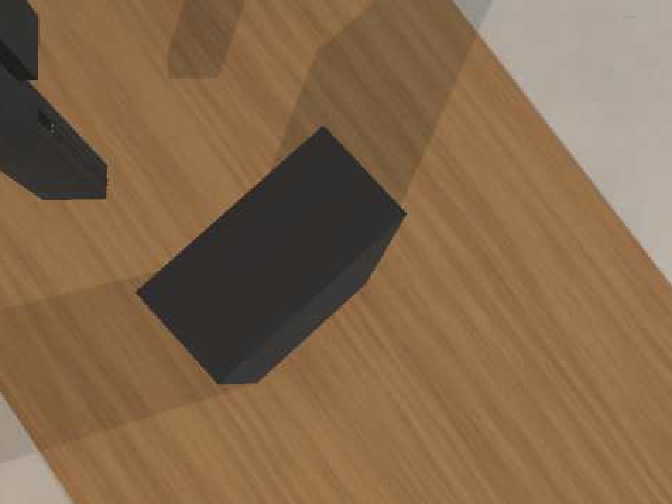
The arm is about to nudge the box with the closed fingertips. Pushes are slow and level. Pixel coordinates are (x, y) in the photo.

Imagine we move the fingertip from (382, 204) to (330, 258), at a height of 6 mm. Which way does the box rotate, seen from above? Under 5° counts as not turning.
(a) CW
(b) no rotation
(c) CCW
b
